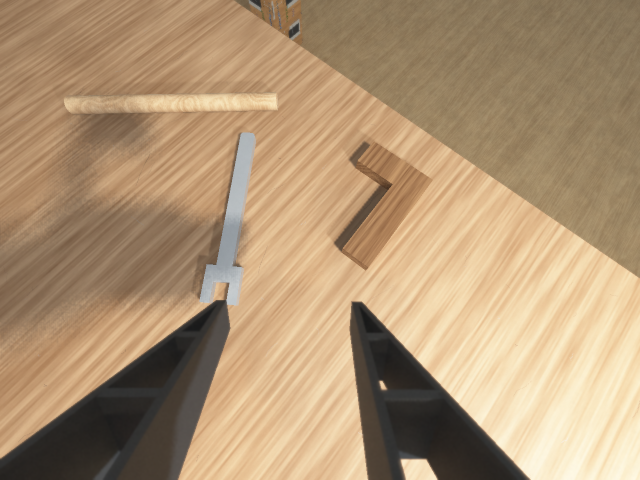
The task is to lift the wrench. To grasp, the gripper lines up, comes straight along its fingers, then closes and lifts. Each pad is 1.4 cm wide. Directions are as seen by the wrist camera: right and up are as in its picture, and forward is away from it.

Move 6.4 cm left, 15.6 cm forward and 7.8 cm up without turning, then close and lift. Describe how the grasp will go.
It's held firmly, and lifts cleanly.

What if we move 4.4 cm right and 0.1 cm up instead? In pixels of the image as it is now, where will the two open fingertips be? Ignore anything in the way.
(339, 312) and (461, 313)

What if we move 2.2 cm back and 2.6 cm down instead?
(206, 414) and (357, 415)

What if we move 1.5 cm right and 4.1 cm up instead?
(265, 209) and (387, 211)

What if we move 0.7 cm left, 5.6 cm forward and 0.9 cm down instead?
(247, 304) and (328, 305)

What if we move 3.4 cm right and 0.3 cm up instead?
(313, 307) and (435, 309)

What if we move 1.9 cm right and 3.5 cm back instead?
(255, 348) and (432, 349)

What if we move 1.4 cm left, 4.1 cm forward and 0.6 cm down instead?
(227, 305) and (317, 306)

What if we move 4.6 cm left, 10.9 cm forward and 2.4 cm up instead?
(214, 246) and (276, 247)
